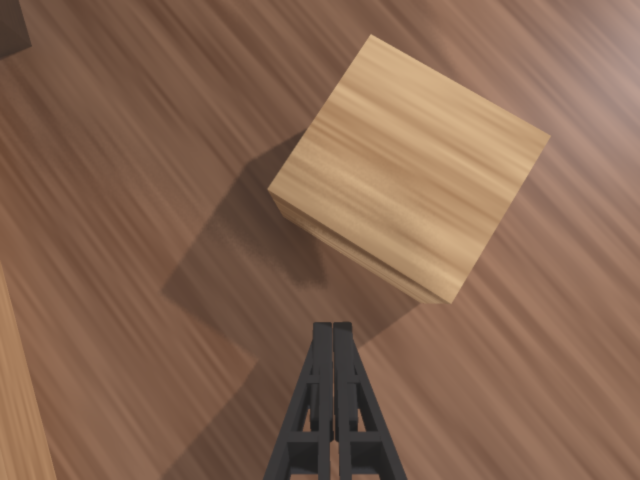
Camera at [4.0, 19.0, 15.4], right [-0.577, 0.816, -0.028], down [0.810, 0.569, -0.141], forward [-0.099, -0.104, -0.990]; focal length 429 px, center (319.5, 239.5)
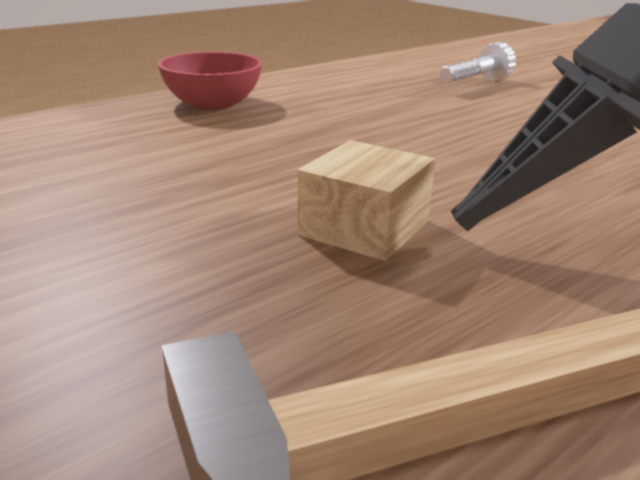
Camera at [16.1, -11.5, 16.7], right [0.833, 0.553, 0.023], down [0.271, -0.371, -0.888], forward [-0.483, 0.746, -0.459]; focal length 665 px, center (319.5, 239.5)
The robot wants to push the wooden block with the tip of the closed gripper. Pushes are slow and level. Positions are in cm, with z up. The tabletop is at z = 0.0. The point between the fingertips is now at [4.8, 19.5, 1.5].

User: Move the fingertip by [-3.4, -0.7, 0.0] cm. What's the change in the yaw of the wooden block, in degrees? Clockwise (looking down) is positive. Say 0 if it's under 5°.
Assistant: 0

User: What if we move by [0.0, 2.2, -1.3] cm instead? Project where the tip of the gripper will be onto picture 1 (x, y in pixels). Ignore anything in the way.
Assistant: [385, 368]

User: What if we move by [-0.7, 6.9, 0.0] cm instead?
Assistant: [534, 449]
